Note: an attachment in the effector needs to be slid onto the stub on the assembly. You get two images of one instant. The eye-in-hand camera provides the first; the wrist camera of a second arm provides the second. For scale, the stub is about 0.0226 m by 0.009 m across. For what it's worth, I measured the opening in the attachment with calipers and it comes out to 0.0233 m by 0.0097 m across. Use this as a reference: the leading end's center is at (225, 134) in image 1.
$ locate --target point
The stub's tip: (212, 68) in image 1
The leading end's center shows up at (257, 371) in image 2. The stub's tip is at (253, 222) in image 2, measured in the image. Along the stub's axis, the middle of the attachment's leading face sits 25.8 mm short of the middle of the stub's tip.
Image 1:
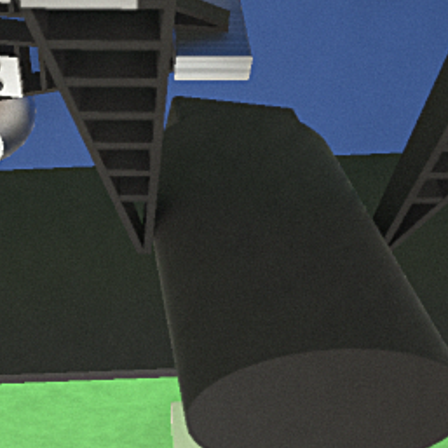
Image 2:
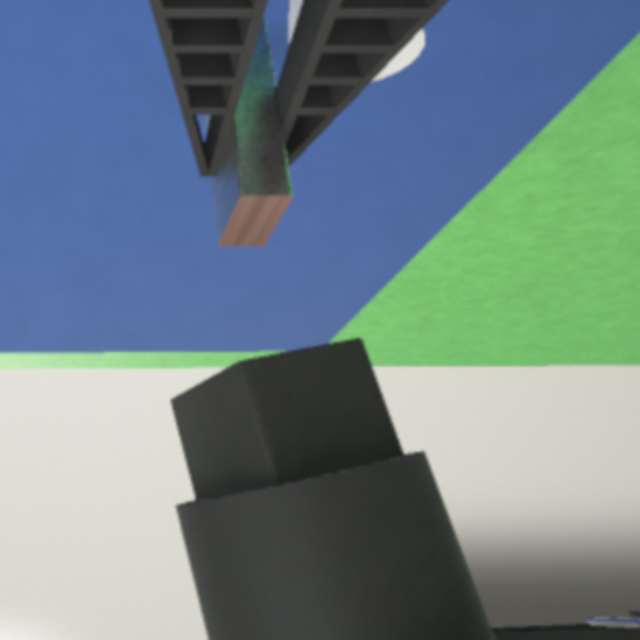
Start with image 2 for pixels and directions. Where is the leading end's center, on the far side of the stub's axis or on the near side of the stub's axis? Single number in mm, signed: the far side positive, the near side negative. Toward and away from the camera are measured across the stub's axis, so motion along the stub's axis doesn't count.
1
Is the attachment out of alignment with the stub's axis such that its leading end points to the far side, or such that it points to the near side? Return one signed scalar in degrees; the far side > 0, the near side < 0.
-7
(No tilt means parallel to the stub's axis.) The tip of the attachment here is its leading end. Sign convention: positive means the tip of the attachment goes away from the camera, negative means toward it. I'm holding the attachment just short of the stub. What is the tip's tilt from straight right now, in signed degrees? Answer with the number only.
-7
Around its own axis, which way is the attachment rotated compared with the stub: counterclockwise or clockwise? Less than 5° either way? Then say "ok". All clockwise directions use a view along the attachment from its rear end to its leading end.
clockwise
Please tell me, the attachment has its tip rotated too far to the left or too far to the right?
Too far to the left.
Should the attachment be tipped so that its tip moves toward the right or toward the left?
Its tip should move toward the right.
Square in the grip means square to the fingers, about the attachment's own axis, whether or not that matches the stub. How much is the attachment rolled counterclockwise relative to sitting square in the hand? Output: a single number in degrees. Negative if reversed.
-8
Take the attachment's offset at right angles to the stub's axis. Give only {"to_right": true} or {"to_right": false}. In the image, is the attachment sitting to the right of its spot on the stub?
{"to_right": false}
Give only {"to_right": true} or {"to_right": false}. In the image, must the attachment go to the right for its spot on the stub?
{"to_right": true}
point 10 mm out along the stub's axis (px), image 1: (216, 90)
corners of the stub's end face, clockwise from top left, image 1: (176, 56), (252, 56), (248, 80), (174, 80)
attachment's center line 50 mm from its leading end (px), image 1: (271, 255)
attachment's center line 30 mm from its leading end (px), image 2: (319, 574)
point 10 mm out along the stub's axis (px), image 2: (260, 276)
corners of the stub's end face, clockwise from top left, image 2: (240, 195), (294, 195), (264, 246), (217, 246)
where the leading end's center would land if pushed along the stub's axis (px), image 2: (239, 225)
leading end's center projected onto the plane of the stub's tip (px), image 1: (216, 74)
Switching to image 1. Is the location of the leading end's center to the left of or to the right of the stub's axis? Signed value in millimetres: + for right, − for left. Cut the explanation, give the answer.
1
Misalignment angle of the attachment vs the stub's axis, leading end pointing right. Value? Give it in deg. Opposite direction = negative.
-7
